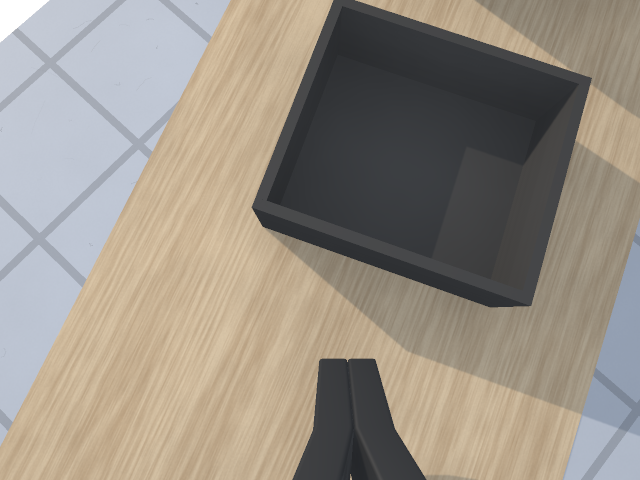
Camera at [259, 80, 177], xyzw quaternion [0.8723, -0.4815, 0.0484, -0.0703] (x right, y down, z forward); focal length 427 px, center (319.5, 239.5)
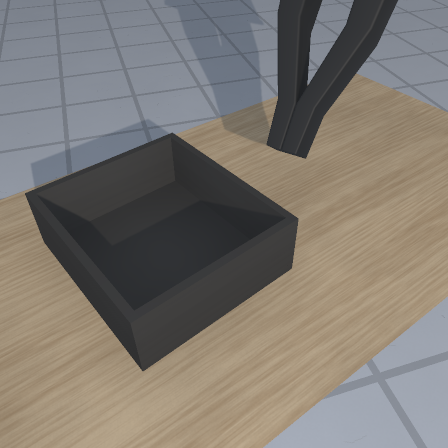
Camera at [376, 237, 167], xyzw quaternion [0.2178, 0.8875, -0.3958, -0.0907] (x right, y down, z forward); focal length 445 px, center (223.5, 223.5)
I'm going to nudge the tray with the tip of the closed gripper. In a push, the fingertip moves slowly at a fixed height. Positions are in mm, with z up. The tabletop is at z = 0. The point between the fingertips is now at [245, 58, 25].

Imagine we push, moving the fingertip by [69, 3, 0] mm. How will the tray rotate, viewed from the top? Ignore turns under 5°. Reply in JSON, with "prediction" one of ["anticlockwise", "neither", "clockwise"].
{"prediction": "anticlockwise"}
